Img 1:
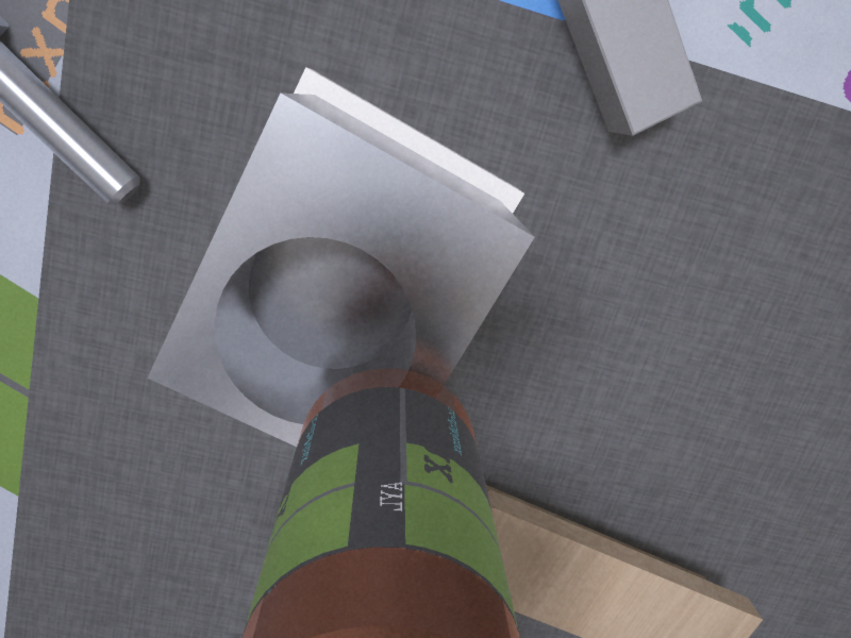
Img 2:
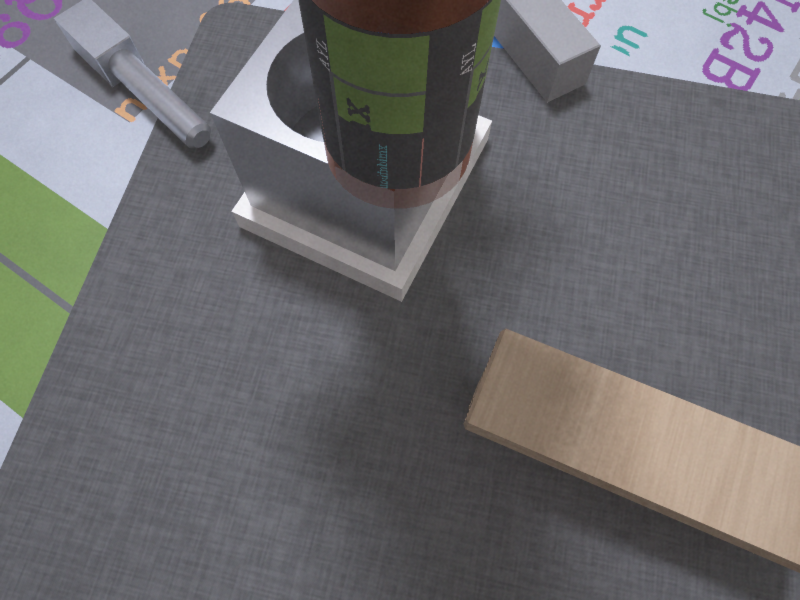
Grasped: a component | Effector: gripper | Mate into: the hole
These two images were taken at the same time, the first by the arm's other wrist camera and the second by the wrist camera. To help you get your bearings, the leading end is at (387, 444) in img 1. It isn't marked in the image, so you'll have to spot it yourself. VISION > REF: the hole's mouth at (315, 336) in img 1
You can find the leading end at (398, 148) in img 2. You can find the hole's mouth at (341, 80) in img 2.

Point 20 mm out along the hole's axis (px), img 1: (304, 368)
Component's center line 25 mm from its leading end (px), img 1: (386, 503)
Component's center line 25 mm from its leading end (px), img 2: (398, 92)
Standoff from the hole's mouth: 2.2 mm
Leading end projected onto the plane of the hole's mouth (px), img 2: (398, 153)
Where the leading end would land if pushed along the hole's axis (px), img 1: (388, 440)
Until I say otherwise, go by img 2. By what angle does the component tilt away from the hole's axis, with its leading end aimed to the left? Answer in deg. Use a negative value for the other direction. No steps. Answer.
0
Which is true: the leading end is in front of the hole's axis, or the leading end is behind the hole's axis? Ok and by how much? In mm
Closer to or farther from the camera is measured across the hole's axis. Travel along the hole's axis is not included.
28.8 mm in front
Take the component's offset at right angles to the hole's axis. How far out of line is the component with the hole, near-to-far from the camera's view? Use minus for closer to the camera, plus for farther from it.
-28.8 mm
